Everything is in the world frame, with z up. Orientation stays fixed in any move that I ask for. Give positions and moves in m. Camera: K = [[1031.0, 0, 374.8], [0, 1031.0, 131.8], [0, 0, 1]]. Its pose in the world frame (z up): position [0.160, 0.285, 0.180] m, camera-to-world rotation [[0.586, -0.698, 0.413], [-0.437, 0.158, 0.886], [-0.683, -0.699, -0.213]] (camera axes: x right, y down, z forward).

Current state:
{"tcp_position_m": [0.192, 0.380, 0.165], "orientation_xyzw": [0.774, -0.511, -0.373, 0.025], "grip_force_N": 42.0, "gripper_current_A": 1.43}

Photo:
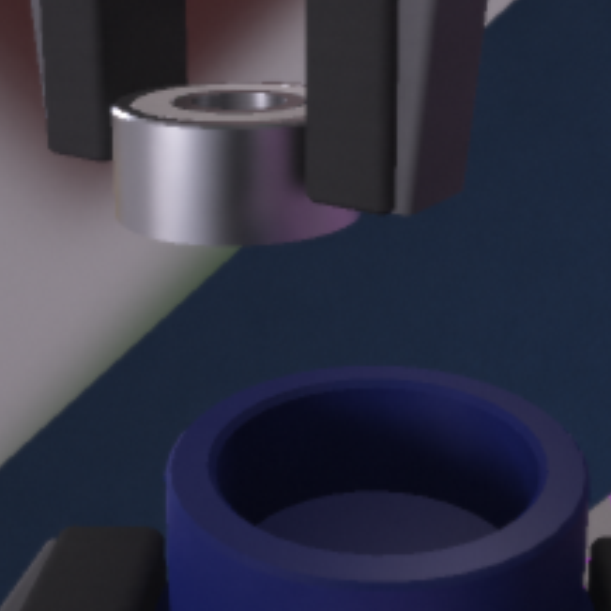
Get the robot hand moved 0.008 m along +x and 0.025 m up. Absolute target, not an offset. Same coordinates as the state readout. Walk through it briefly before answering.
Now at [0.192, 0.380, 0.165]
Move by [0.008, 0.000, 0.025]
x: 0.192 + 0.008 = 0.200
y: 0.380 + 0.000 = 0.380
z: 0.165 + 0.025 = 0.190
So: [0.200, 0.380, 0.190]
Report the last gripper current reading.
1.43 A
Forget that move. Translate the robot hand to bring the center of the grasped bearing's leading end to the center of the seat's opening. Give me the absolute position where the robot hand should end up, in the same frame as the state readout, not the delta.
[0.179, 0.357, 0.149]
